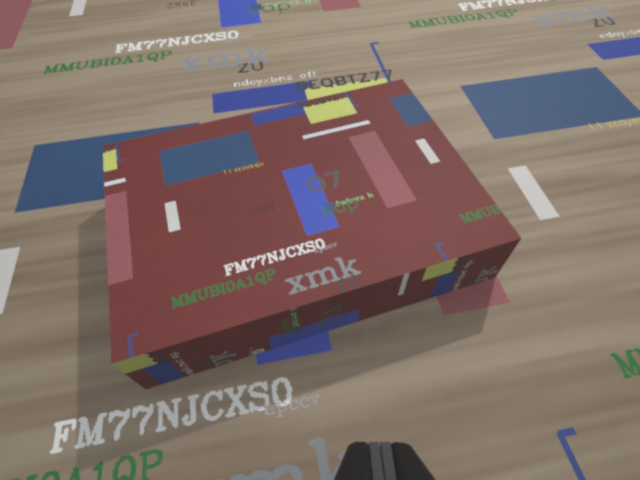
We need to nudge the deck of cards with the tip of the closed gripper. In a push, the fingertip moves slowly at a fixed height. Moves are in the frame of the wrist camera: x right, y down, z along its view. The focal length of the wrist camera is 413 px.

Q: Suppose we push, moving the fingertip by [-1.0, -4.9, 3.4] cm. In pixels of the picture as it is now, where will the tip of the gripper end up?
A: [327, 218]

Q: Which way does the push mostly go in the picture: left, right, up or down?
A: up

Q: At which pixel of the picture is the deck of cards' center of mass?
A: [294, 209]

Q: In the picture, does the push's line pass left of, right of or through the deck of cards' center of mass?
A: Right of it

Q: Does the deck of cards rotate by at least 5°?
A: Yes
